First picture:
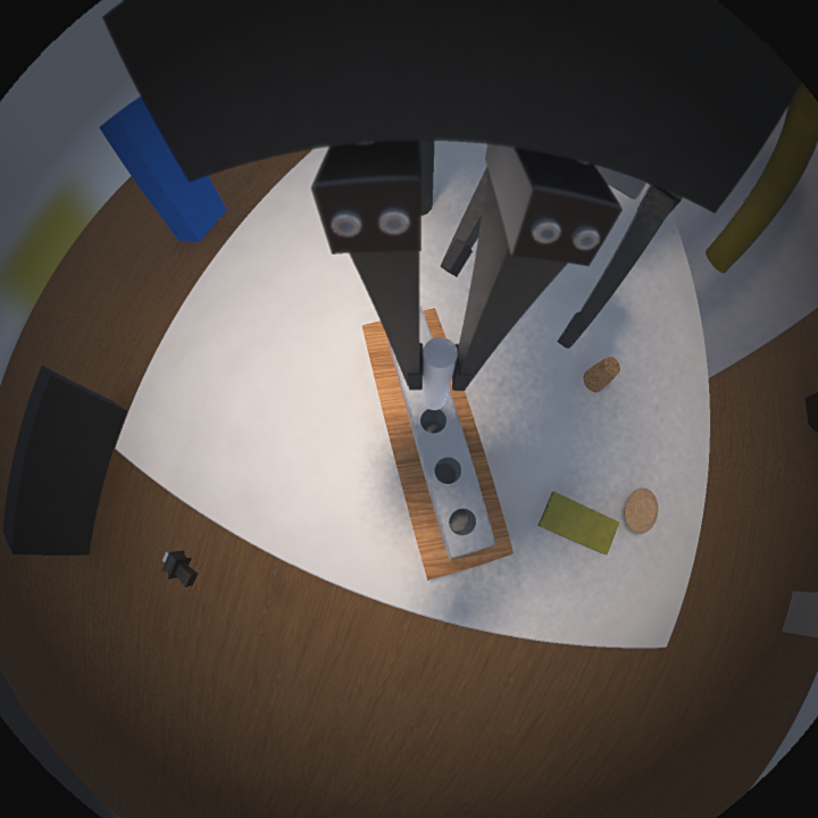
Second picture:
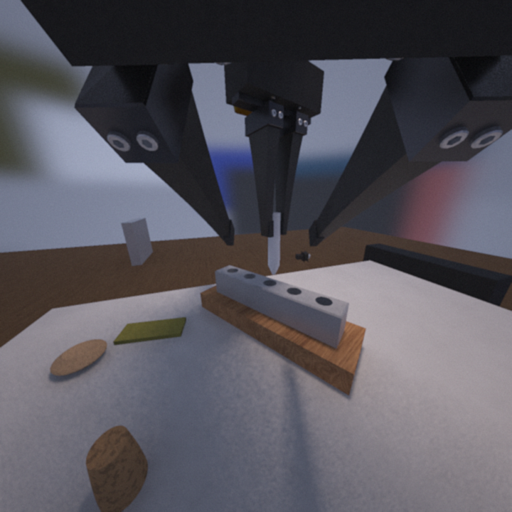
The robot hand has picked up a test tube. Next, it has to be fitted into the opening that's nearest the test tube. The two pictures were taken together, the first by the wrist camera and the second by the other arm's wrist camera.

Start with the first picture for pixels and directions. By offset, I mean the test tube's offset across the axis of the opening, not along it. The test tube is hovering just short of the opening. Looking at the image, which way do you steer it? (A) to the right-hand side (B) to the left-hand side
A
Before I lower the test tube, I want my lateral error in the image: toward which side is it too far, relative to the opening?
The left.
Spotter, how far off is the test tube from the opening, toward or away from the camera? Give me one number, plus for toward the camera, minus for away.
-6.6 mm
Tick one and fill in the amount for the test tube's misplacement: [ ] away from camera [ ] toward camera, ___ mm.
Away from camera, 6.6 mm
